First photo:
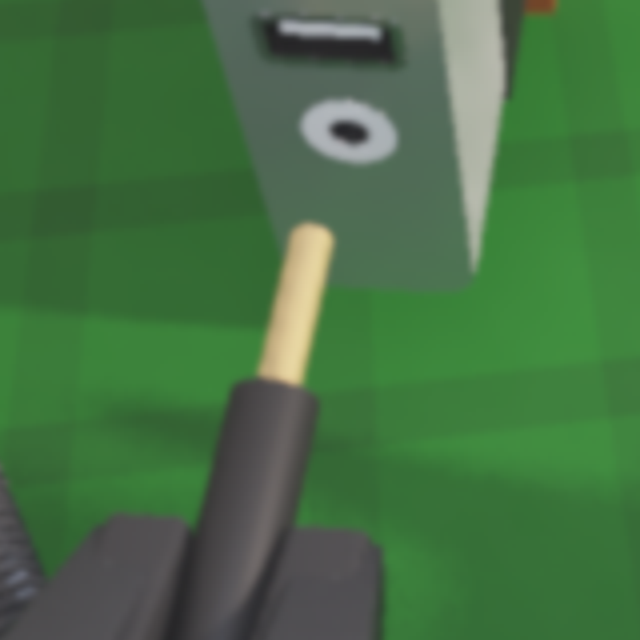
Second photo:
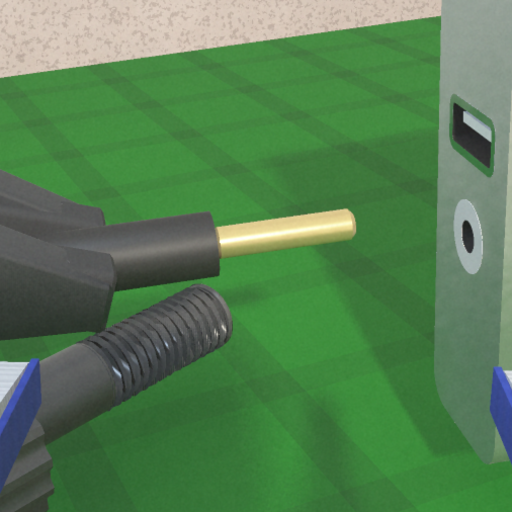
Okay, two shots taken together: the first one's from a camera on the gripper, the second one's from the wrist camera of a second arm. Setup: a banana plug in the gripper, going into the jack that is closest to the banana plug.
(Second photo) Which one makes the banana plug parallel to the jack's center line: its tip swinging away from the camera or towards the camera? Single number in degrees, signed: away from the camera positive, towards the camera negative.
0.5
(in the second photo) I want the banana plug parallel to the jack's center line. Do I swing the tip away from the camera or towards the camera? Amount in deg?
0.5° away
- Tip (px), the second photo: (353, 223)
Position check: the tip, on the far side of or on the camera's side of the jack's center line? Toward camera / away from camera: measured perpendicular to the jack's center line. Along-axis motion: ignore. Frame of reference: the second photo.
Camera's side
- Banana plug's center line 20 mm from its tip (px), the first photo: (270, 419)
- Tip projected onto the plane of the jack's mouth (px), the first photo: (342, 109)
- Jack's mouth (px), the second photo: (468, 236)
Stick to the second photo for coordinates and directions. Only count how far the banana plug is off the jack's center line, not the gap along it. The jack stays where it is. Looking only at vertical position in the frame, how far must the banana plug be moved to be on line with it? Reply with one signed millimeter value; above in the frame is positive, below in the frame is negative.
-3.5 mm
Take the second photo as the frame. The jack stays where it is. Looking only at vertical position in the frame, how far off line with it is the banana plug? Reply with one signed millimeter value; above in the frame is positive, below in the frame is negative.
+3.5 mm
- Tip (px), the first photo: (313, 232)
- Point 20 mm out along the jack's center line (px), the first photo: (312, 292)
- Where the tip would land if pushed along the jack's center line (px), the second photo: (468, 209)
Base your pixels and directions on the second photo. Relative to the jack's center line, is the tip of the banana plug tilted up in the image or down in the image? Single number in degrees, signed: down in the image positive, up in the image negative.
-1.0
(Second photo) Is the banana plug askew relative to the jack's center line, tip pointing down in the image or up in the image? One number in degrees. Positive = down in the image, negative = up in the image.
-1.0
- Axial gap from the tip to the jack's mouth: 15.6 mm
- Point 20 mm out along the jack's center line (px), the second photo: (320, 255)
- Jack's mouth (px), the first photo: (349, 132)
